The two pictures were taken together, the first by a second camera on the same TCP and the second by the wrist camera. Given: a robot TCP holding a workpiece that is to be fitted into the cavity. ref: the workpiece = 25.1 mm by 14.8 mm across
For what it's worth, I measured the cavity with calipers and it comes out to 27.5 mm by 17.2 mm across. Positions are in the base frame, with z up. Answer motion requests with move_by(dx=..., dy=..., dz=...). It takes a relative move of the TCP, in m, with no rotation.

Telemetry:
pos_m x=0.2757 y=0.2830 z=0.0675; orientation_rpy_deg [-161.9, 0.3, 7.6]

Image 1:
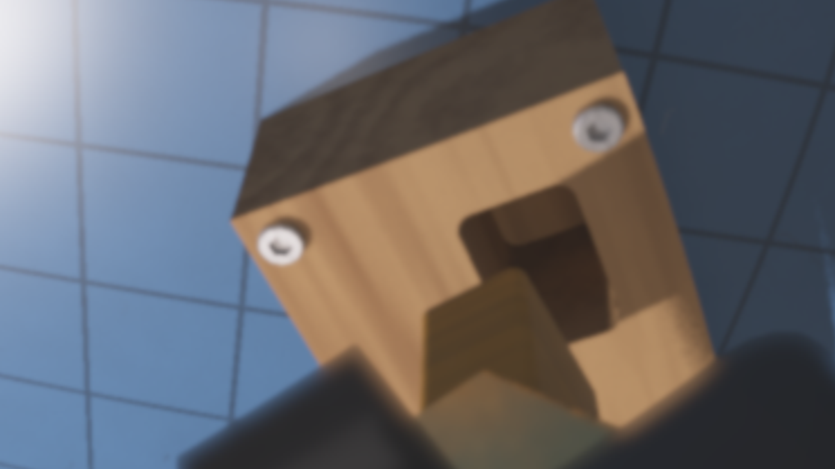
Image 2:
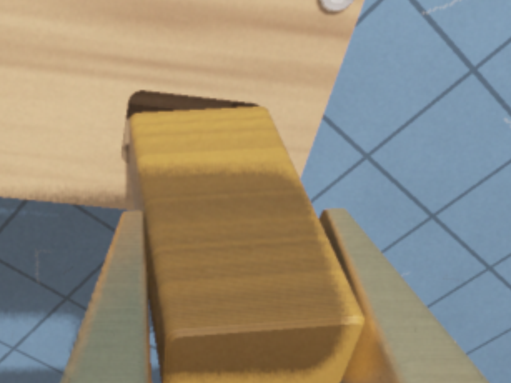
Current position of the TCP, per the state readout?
x=0.2757 y=0.2830 z=0.0675
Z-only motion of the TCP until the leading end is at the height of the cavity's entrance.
move_by(dx=0.0000, dy=0.0000, dz=-0.0130)
